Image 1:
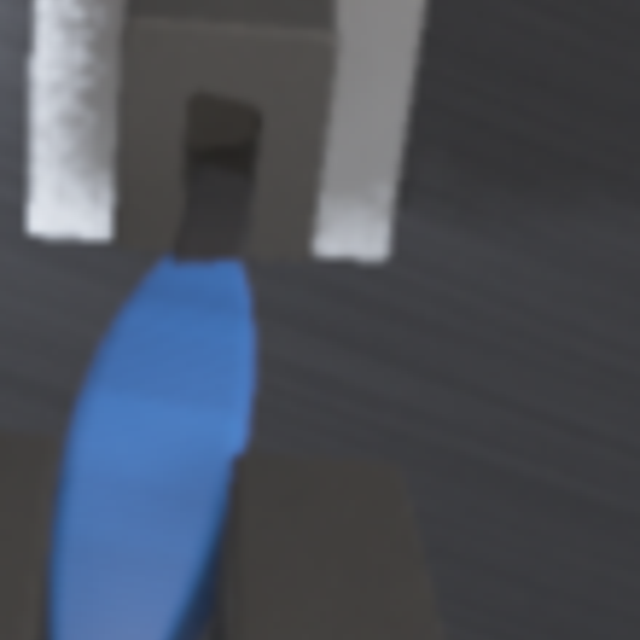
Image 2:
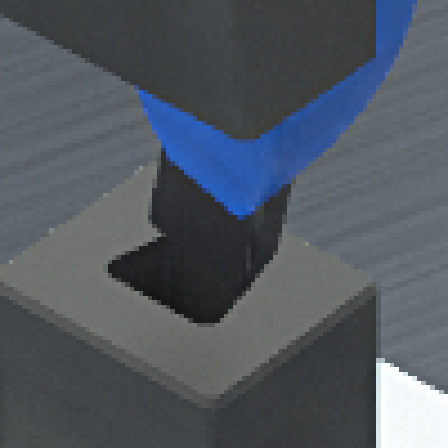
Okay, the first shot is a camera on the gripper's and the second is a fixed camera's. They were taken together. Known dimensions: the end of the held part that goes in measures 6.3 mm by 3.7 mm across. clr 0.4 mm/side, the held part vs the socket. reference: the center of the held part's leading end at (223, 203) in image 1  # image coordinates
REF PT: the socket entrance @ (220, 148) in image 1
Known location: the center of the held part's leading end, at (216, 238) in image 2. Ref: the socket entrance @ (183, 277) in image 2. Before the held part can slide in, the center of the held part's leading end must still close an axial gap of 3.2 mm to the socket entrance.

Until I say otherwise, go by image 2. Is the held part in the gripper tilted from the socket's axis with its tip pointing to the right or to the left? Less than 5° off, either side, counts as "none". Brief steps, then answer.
Tip at (216, 238)
10 mm back along its center line: (241, 122)
If it were straight, that would be at (213, 74)
The difference has a component of 26.4 px to the right
At about 21.13 px/mm, that's 26.4 / 21.13 = 1.2 mm
Its back end leans asin(1.2 / 10) = 7° that way, so its tip points to the left
Final answer: left
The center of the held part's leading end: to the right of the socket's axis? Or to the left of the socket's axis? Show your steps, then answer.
Tip at (216, 238), socket at (183, 277)
Gap along the axis ≈ 3.2 mm
Pushed straight in, it lands at (217, 290)
Its miss has a component of 34.1 px to the right
Scale that way ≈ 20.42 px/mm
Offset = 34.1 / 20.42 = 1.7 mm
Final answer: right
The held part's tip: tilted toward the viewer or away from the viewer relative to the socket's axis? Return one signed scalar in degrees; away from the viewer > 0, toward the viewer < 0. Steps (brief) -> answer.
Tip at (216, 238)
10 mm back along its center line: (241, 122)
If it were straight, that would be at (213, 74)
The difference has a component of 39.3 px toward the viewer
At about 12.79 px/mm, that's 39.3 / 12.79 = 3.1 mm
Its back end leans asin(3.1 / 10) = 18° that way, so its tip points away from the viewer
Final answer: 18
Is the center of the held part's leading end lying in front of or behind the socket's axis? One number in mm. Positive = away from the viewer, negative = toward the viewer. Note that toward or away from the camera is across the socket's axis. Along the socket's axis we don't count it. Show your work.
Image 2: tip at (216, 238), socket at (183, 277)
Image 1: tip at (223, 203), socket at (220, 148)
Let g be the gap along the axis, d the offset away from image 2's camera, and s the offset to the right in image 2
s ≈ 1.7 mm
In image 2 it looks 1.8 mm out along the axis: 0.78 g + 0.63 d = 1.8
In image 1 it looks 3.2 mm out along the axis: 0.46 g - 0.56 d + 0.69 s = 3.2
Solving: g = 3.1 mm, d = -1.0 mm
Final answer: -1.0
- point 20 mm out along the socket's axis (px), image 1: (215, 327)
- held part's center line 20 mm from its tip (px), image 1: (158, 468)
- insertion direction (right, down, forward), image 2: [0.00, 0.79, 0.61]
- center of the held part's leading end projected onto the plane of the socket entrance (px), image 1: (224, 177)
